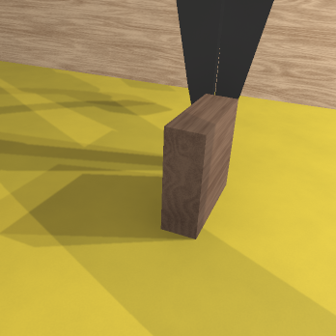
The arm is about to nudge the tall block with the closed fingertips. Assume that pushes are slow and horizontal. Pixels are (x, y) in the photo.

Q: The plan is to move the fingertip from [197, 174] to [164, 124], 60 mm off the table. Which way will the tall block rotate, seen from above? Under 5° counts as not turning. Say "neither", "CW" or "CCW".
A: CW
